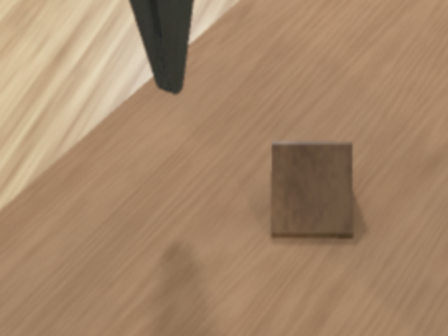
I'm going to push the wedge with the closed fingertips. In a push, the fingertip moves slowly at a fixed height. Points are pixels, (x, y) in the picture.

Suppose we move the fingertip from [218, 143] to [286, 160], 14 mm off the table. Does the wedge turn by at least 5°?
Yes
